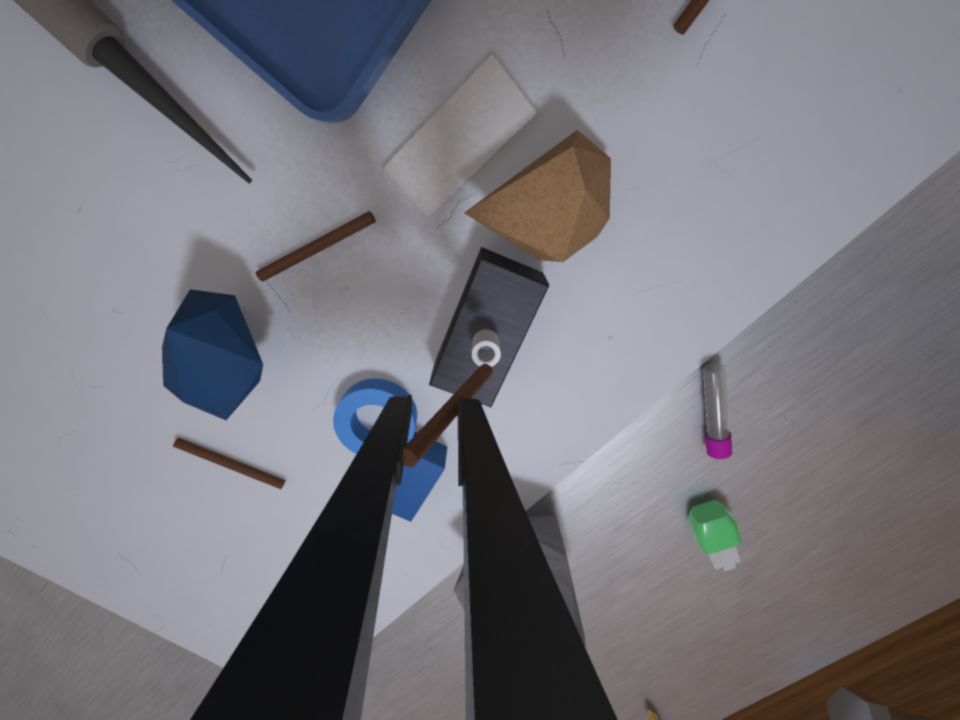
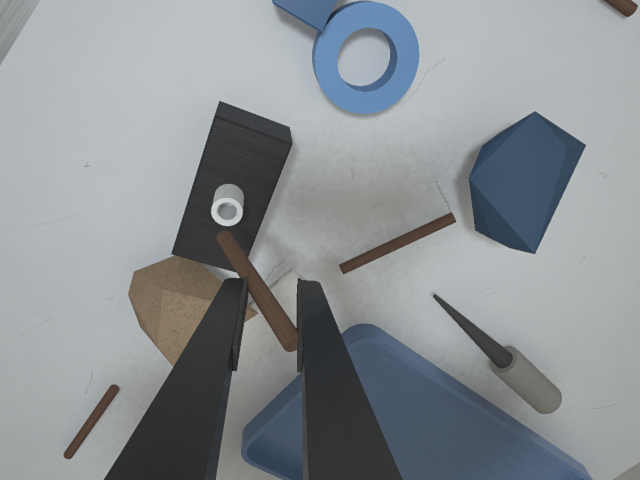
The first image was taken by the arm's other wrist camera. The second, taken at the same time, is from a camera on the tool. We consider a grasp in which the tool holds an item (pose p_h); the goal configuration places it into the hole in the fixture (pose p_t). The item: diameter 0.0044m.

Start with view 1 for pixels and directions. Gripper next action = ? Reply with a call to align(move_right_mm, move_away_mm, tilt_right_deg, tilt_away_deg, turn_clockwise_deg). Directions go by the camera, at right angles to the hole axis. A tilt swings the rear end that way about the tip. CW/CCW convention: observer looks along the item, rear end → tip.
align(0.1, 1.0, 20, 1, 0)
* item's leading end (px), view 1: (486, 370)
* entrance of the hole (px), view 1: (486, 354)
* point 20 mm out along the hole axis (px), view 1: (486, 381)
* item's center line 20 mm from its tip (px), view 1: (460, 399)
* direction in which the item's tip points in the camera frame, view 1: [0.35, -0.36, 0.87]
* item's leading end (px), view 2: (224, 237)
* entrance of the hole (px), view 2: (227, 212)
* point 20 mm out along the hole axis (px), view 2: (222, 243)
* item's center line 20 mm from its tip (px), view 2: (247, 272)
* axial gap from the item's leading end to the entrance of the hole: 14.8 mm
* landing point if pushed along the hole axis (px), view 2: (227, 215)
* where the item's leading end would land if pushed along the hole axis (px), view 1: (485, 351)
